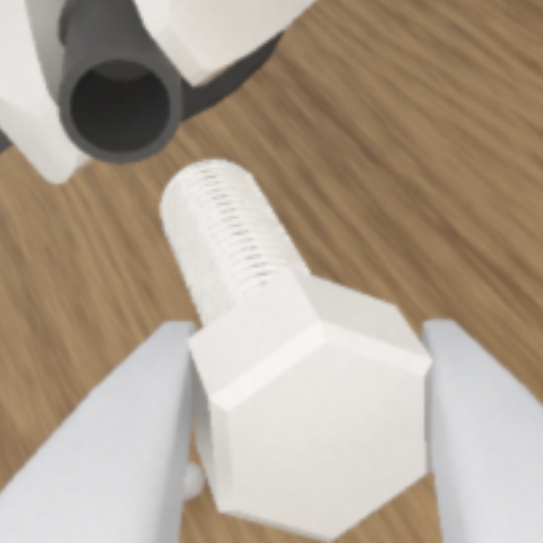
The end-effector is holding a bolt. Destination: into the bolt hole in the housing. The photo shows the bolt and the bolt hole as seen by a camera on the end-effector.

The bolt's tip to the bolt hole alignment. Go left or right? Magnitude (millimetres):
Left, 10.4 mm
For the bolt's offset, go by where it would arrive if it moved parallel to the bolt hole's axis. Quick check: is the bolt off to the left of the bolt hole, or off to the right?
It's off to the right.
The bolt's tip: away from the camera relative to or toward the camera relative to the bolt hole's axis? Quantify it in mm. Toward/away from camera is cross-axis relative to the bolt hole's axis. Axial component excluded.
Away, 1.6 mm
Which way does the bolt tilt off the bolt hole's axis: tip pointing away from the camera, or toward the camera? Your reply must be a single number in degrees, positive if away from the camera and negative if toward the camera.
3
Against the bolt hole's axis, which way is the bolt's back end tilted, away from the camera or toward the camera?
Toward
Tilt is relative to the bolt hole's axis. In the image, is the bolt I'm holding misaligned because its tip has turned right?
No
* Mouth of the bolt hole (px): (120, 107)
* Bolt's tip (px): (210, 206)
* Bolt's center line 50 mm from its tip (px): (326, 438)
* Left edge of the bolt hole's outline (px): (69, 108)
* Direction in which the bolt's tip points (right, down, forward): [-0.24, -0.37, 0.90]
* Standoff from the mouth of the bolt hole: 27.6 mm
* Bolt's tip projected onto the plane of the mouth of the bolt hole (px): (200, 115)
